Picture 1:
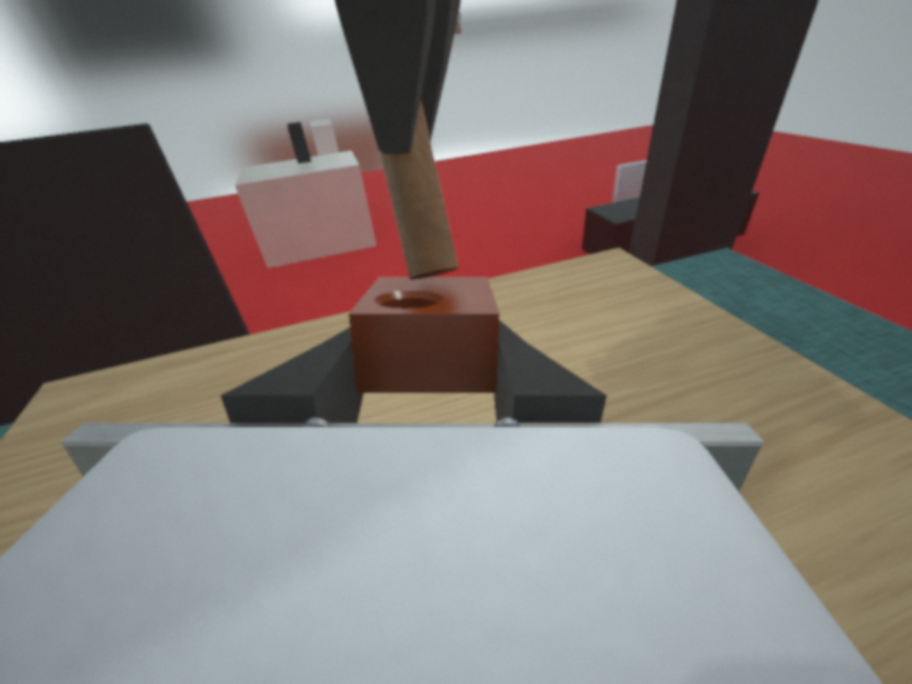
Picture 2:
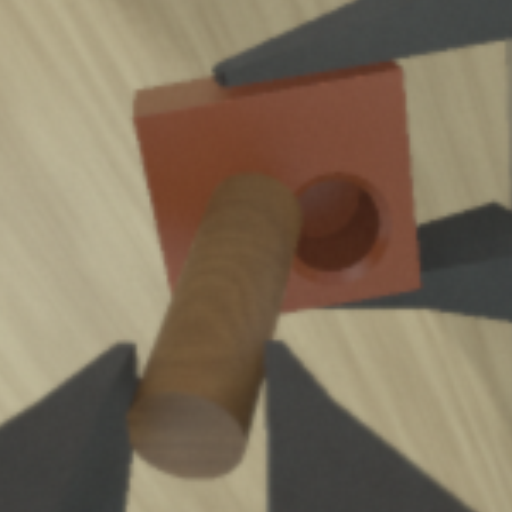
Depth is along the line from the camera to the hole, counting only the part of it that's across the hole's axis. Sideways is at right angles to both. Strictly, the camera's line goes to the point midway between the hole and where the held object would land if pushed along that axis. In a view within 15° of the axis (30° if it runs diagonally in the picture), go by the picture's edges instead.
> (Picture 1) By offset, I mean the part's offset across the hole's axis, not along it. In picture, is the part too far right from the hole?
Yes
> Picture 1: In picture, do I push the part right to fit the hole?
No
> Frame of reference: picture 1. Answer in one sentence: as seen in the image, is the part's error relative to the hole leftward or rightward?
Its error is rightward.
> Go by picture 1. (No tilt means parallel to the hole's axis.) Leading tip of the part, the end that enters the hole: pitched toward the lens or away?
Toward the lens
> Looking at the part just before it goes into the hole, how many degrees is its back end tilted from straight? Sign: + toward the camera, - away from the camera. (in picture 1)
-19°
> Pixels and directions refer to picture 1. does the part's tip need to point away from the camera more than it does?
yes
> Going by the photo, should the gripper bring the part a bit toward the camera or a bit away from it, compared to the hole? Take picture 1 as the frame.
A bit toward the camera, 12.6 mm.
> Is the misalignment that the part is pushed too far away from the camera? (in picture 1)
Yes
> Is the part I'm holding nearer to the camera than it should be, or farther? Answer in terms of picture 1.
It's farther than it should be.
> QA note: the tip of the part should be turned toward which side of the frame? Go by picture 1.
Left
